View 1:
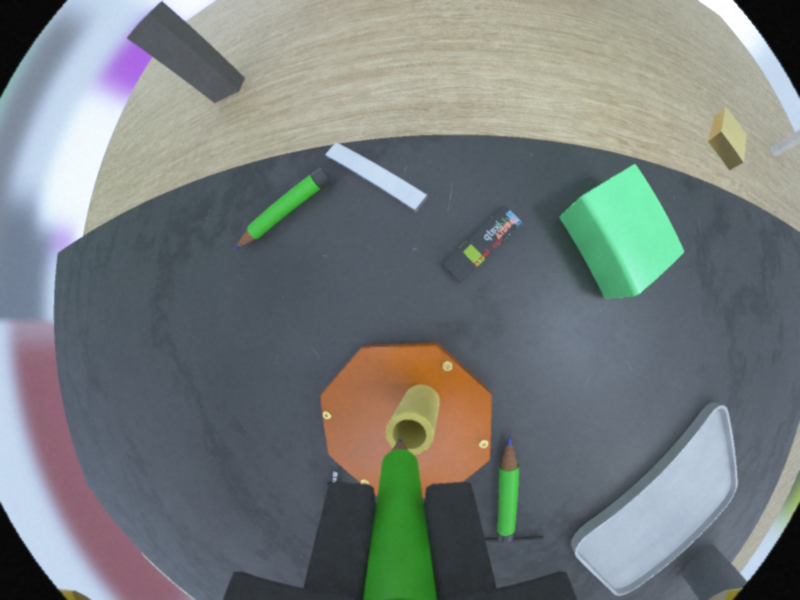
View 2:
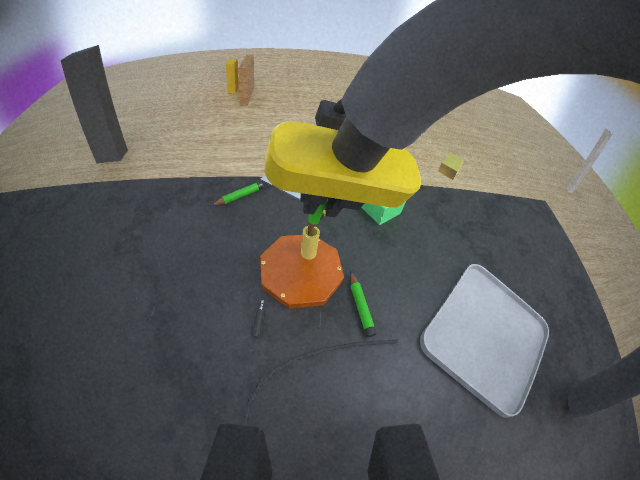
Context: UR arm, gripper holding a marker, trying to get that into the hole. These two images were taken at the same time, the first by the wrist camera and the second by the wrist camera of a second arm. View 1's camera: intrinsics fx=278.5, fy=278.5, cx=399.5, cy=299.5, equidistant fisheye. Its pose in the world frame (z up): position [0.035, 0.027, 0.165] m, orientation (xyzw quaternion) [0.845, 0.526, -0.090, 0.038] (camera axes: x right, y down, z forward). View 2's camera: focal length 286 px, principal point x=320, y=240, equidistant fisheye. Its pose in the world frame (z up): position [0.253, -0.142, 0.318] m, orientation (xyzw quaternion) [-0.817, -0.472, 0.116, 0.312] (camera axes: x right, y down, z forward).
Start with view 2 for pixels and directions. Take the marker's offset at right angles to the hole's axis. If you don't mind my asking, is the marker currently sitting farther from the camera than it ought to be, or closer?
closer

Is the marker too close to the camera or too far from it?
Too close

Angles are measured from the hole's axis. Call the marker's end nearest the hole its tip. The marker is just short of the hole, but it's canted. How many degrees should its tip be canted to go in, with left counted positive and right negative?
-10.4°

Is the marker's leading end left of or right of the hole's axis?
left

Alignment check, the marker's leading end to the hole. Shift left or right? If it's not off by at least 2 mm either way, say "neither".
right

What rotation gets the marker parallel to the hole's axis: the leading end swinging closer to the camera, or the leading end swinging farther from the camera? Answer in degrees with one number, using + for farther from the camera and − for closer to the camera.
4.6

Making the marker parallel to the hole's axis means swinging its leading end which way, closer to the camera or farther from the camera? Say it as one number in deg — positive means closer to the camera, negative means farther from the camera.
-4.6

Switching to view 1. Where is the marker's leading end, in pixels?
x=400, y=440

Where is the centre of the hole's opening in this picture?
x=409, y=434

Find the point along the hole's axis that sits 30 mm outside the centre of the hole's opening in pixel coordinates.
x=394, y=472

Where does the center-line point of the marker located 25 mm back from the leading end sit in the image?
x=400, y=468

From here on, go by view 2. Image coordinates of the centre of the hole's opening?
x=311, y=231

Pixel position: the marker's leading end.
x=308, y=233

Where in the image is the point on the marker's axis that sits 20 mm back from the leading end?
x=312, y=221

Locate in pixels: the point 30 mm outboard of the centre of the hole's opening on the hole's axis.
x=313, y=214

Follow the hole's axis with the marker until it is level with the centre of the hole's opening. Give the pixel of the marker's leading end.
x=308, y=233

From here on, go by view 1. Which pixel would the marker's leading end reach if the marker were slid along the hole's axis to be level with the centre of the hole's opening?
x=400, y=439
